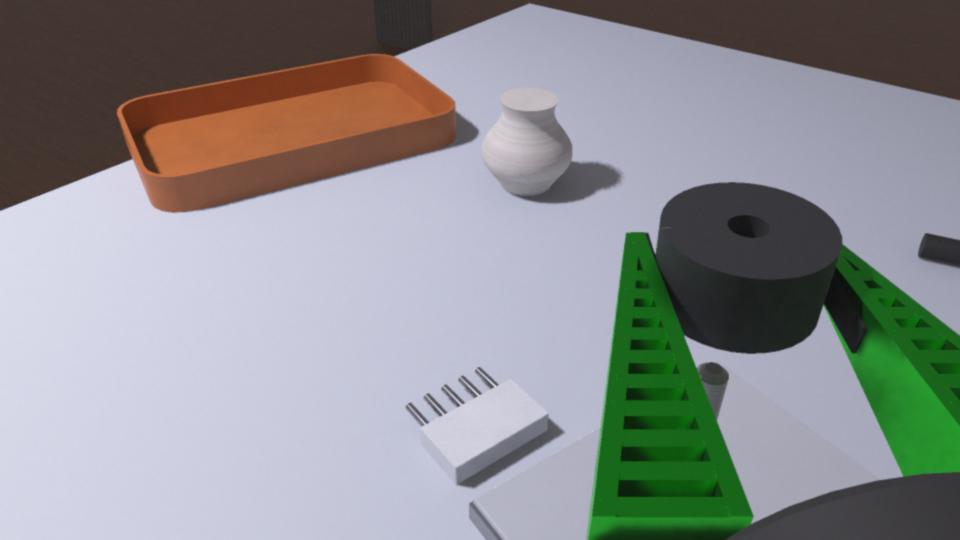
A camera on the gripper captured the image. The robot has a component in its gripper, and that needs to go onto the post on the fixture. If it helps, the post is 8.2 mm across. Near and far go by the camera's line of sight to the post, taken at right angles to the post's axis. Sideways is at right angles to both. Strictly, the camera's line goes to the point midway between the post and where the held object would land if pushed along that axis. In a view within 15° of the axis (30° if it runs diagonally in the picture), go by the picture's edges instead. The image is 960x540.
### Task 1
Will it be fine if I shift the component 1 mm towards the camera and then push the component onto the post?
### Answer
Yes. It's already straight, so go ahead.
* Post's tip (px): (713, 368)
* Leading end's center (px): (732, 298)
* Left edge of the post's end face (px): (704, 365)
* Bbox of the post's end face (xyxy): [704, 362, 722, 374]
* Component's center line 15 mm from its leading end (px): (744, 247)
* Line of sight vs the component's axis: 52 degrees
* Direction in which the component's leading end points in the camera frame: [0.04, 0.80, 0.60]
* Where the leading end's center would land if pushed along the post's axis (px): (715, 364)
